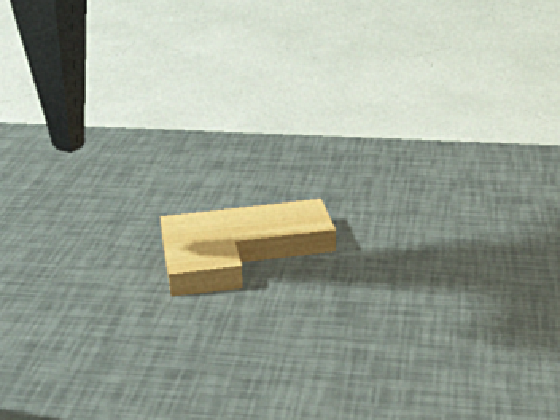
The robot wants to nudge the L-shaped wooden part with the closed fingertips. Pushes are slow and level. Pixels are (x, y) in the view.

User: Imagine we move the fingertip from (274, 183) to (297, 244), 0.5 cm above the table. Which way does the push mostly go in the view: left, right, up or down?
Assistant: down

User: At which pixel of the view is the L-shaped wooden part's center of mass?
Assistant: (237, 240)

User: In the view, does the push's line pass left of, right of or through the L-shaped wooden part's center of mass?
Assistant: Right of it

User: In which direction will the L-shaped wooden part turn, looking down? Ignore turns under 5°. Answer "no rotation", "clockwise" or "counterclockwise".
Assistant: clockwise
